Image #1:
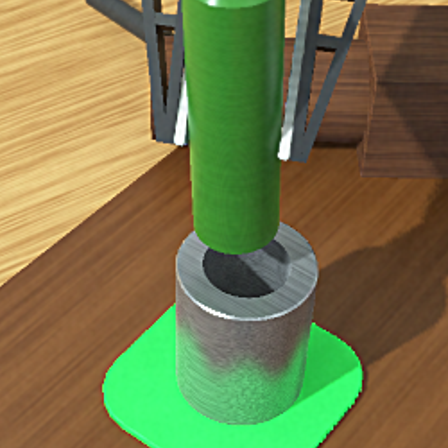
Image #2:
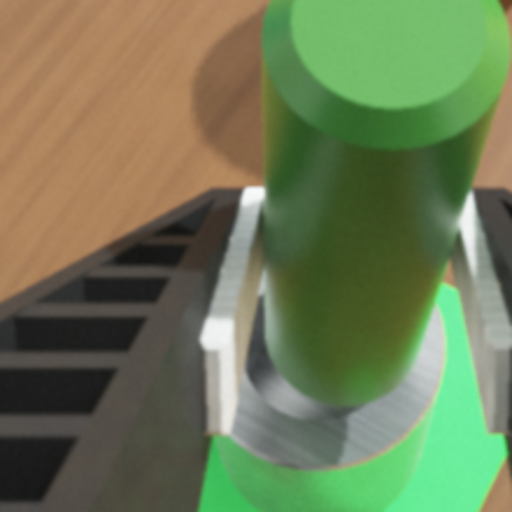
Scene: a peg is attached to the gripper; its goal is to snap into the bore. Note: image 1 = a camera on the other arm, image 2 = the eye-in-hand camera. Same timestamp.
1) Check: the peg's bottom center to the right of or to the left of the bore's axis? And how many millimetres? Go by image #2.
2.6 mm right
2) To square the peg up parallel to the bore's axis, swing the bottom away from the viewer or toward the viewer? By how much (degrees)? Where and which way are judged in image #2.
1° away
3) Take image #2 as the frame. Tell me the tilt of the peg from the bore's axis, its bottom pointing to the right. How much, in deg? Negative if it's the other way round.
-2
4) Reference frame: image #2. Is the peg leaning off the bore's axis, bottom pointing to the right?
No
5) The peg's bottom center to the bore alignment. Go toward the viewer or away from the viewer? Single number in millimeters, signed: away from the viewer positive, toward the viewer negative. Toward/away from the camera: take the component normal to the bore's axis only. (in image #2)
1.7
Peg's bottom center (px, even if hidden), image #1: (236, 229)
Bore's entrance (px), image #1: (247, 264)
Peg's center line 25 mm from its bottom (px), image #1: (235, 132)
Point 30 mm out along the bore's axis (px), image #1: (254, 150)
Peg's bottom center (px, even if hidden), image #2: (343, 335)
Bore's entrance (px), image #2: (319, 342)
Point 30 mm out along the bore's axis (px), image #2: (316, 238)
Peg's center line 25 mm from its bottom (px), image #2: (357, 239)
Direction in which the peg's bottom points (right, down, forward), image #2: [-0.06, 0.47, 0.88]
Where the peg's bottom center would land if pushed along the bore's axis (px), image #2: (342, 357)
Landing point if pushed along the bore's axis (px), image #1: (235, 256)
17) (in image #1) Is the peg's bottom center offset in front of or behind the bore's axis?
Behind
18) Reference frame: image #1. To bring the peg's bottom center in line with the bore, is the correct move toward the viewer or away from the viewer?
Toward
